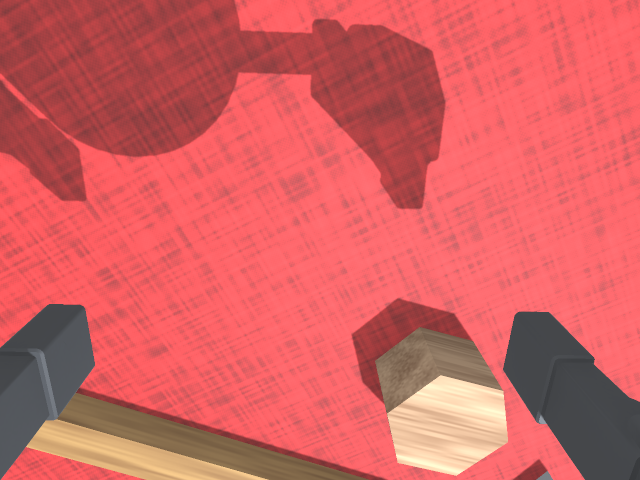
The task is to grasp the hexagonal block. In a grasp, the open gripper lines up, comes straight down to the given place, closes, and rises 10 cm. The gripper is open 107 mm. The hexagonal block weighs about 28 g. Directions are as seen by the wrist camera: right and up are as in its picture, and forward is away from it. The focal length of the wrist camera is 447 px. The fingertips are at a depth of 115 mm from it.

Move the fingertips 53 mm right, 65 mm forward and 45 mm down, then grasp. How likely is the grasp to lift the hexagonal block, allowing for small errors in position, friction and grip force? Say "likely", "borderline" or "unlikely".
likely

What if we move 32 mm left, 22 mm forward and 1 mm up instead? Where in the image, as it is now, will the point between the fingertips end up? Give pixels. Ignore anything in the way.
[201, 320]
